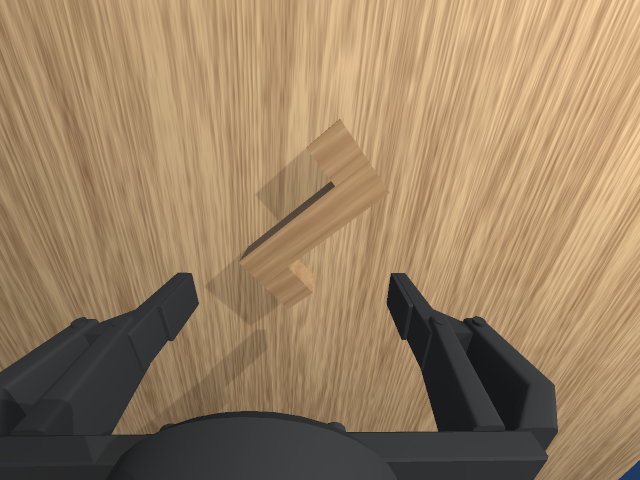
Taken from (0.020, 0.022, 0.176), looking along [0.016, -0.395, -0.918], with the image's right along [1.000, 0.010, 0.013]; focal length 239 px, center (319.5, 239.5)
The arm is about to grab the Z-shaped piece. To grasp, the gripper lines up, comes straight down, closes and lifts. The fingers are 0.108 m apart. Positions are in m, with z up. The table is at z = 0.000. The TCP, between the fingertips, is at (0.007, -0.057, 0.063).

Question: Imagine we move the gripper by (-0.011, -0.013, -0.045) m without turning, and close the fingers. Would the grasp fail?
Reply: No

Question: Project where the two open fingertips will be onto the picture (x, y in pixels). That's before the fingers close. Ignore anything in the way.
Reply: (212, 268) and (355, 268)

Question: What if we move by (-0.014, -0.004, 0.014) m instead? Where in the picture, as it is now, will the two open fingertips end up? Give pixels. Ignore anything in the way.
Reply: (157, 311) and (368, 311)

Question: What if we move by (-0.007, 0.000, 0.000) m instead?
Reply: (183, 288) and (375, 288)
